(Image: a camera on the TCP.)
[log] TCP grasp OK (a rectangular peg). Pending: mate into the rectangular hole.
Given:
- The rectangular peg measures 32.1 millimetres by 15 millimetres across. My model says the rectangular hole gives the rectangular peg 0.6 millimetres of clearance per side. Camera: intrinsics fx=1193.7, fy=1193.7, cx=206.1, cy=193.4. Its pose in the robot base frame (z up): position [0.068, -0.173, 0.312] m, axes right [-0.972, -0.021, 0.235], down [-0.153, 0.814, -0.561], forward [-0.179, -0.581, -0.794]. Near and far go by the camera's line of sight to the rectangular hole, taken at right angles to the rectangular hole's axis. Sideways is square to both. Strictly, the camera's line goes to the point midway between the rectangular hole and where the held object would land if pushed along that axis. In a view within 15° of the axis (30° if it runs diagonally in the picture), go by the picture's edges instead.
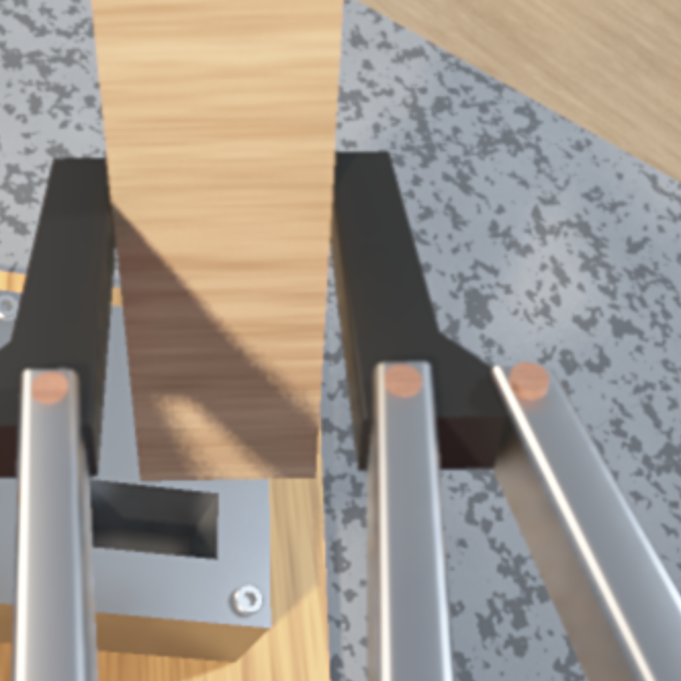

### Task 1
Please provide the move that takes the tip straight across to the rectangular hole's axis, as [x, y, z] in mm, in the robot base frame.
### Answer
[2.3, -9.8, 0.0]

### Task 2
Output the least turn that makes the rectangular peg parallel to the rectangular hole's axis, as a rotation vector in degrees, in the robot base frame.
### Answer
[-14, -15, 0]

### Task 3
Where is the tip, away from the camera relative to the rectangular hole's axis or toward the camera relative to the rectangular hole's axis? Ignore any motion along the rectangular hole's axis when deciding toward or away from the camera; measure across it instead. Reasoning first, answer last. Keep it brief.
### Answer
Tip at (227, 450), rectangular hole at (149, 518)
Gap along the axis ≈ 65.5 mm
Pushed straight in, it lands at (157, 560)
Its miss has a component of 31.3 px toward the camera
Scale that way ≈ 4.12 px/mm
Offset = 31.3 / 4.12 = 7.6 mm
Final answer: Toward

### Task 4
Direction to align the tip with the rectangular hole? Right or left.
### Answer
Left

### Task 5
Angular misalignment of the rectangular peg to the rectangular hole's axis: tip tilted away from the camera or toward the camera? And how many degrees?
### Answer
Toward, 6°

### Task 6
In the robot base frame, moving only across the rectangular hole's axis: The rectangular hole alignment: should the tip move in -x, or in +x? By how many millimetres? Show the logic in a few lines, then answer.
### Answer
Move right ≈ -6.5 mm, along [-0.89, 0.46, 0.00]
Move away from the camera ≈ 7.6 mm, along [-0.46, -0.89, 0.00]
x: -6.5 × -0.89 + 7.6 × -0.46 = 2.3 mm
Final answer: +x, 2.3 mm

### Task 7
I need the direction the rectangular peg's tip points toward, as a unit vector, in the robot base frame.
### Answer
[-0.26, 0.24, -0.94]

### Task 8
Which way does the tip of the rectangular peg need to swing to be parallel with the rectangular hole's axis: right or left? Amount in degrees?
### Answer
Left, 20°

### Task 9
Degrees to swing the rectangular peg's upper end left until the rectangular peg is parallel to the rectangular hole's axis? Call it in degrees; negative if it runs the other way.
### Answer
-20

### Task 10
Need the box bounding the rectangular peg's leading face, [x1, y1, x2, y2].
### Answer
[147, 421, 308, 479]

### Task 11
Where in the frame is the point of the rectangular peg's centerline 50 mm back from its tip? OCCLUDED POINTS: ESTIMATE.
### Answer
(223, 256)

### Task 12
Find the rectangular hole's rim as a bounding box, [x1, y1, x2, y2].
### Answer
[76, 478, 218, 560]

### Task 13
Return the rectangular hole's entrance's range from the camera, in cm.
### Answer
29.2 cm

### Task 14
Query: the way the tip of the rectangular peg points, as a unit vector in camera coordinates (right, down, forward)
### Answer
[0.03, 0.76, 0.65]

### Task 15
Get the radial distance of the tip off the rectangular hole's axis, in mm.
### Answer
10.0 mm
